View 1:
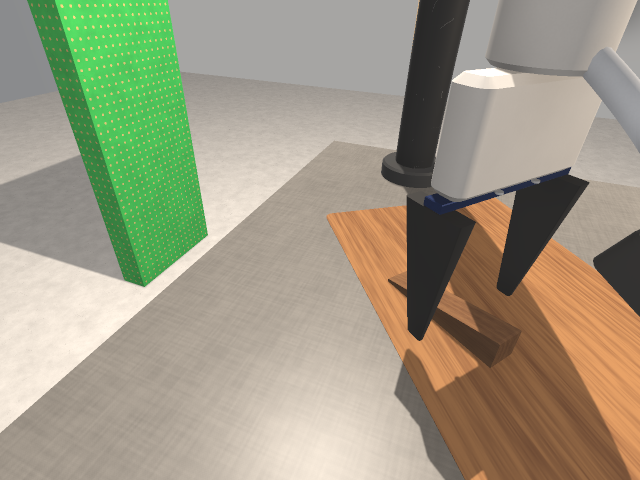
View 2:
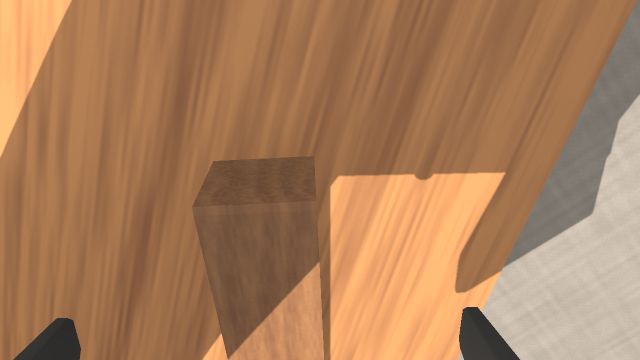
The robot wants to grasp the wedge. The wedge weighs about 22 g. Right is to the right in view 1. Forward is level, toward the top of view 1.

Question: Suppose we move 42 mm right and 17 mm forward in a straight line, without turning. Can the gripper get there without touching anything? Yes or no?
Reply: No
